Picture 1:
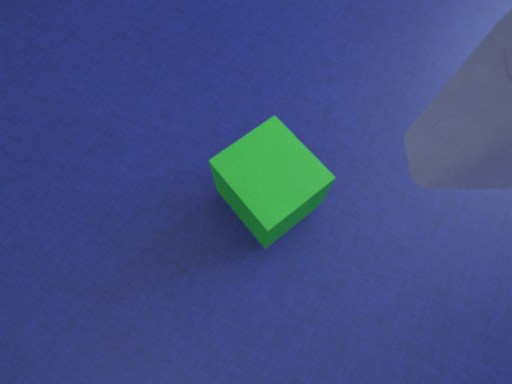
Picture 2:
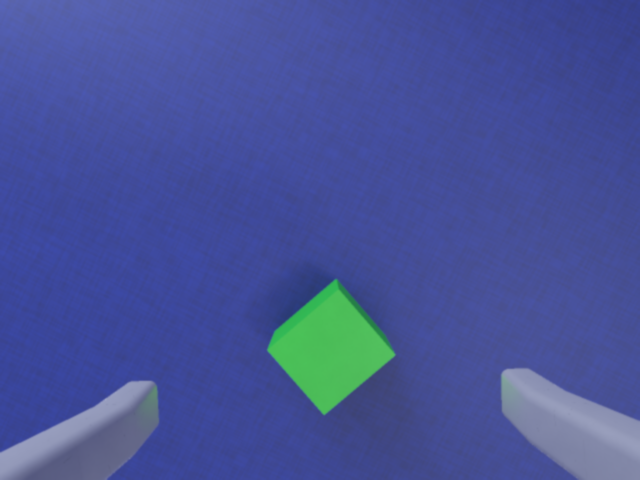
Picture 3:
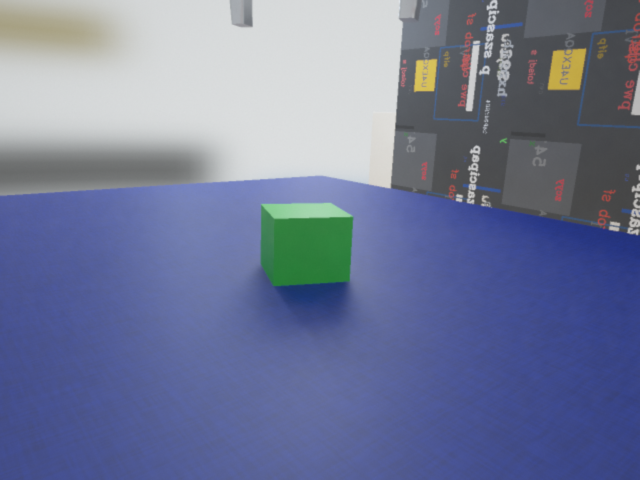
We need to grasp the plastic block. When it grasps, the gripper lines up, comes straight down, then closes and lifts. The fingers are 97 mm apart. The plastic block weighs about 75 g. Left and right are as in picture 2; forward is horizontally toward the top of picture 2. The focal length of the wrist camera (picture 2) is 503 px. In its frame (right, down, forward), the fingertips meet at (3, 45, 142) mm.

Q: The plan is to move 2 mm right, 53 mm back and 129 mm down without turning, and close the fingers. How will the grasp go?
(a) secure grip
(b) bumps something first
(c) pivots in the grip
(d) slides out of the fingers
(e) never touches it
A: d
